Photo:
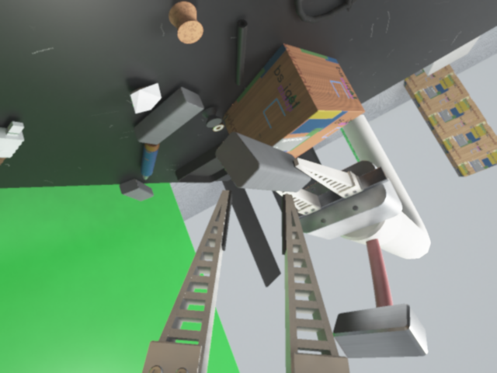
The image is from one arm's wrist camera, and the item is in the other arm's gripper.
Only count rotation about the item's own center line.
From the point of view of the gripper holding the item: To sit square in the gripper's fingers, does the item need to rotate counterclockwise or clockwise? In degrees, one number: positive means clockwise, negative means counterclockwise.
-16
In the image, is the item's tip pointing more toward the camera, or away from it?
toward
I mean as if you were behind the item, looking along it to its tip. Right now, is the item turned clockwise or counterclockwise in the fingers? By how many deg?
clockwise, 16 degrees
